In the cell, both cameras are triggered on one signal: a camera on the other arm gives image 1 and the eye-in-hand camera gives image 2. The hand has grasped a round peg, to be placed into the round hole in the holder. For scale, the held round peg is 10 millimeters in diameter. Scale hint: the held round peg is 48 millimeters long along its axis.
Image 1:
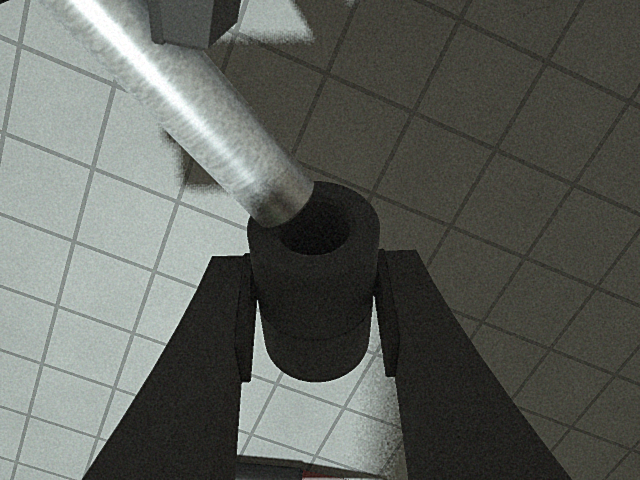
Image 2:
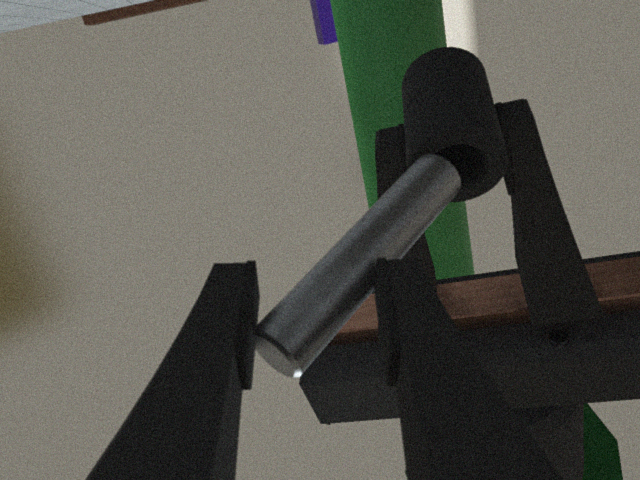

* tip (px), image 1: x=288, y=203
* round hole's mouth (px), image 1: x=313, y=223
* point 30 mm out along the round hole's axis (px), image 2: x=477, y=291

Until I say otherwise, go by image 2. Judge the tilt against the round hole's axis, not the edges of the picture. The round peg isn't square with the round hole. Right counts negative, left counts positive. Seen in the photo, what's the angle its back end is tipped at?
34°

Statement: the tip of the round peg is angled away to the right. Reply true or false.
true
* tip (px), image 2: x=439, y=174
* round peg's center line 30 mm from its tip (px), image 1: x=128, y=30
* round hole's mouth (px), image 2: x=457, y=168
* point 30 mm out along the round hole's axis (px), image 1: x=307, y=24

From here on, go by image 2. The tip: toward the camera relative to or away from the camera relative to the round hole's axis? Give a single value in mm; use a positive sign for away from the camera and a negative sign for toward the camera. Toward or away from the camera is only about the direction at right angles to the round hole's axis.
-1.6

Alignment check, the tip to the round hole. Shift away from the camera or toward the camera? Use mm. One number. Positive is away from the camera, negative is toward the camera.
1.6
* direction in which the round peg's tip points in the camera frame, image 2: [0.62, -0.62, 0.49]
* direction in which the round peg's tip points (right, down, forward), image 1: [0.57, 0.62, 0.54]
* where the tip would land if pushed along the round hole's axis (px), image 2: x=437, y=165
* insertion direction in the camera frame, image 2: [0.06, -0.74, 0.67]

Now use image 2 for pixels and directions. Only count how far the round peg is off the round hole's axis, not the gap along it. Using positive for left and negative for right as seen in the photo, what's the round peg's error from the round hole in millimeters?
+3.6 mm
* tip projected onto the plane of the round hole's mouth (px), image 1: x=289, y=216

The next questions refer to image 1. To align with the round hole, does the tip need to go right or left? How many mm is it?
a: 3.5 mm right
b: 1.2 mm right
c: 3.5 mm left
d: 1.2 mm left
a
